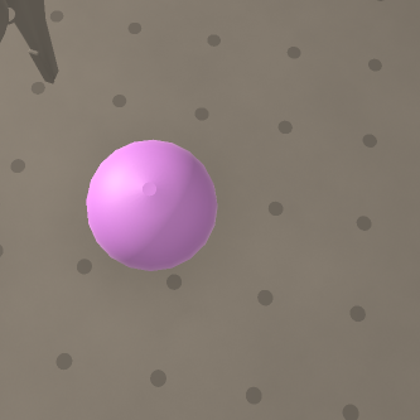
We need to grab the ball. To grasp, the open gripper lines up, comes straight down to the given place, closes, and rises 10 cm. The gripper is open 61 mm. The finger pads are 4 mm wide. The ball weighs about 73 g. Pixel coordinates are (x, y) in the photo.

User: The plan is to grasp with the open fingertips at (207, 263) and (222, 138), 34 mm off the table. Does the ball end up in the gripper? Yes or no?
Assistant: No
